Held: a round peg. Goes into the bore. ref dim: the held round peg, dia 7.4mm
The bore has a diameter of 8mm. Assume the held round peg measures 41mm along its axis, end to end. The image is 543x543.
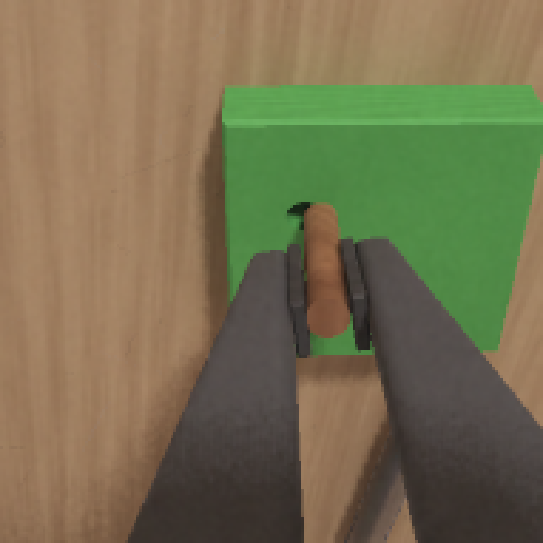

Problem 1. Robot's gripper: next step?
Tilt the round peg's rear end 17° away from the viewer, pivoting on its tip. Move the round peg 3.6 mm to the left. Then push it straight in.
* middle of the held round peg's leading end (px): [320, 218]
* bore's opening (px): [304, 216]
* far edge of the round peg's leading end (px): [322, 234]
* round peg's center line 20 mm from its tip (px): [323, 260]
